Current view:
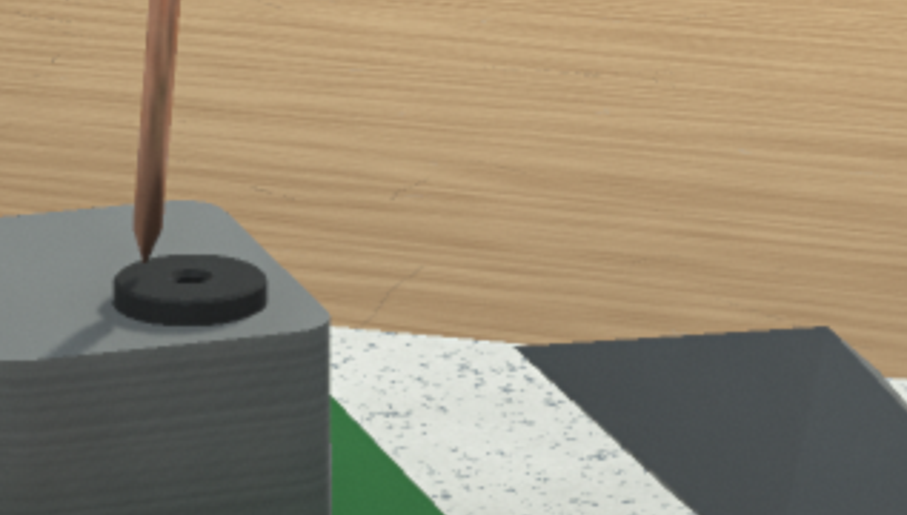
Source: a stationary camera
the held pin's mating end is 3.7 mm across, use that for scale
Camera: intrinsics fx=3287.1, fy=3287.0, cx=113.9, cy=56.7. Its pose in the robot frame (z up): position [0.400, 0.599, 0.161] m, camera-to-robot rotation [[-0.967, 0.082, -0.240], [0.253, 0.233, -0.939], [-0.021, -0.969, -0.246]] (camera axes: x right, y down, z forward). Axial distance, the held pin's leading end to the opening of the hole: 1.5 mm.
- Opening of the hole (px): (190, 276)
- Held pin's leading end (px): (144, 262)
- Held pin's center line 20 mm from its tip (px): (154, 130)
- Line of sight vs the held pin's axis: 52 deg
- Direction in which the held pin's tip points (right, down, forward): [-0.05, 0.82, 0.57]
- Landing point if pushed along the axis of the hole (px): (145, 274)
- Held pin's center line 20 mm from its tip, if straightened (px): (141, 104)
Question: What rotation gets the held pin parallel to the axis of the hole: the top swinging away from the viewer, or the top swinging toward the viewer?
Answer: Away
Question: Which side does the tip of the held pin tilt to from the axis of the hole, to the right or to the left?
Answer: Left
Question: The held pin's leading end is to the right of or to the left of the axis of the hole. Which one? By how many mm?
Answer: 5.5 mm left
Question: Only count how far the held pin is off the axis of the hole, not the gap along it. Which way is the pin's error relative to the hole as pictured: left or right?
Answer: Left
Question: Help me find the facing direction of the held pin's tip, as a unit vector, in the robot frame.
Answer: [-0.01, -0.35, -0.94]
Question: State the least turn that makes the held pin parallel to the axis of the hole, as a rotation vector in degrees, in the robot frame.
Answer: [21, -1, 0]
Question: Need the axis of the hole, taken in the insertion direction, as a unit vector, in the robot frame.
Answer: [0.00, 0.00, -1.00]
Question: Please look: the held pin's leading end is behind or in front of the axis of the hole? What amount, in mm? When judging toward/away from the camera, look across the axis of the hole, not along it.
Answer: 1.1 mm behind
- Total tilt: 21 deg
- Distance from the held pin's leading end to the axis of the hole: 5.6 mm
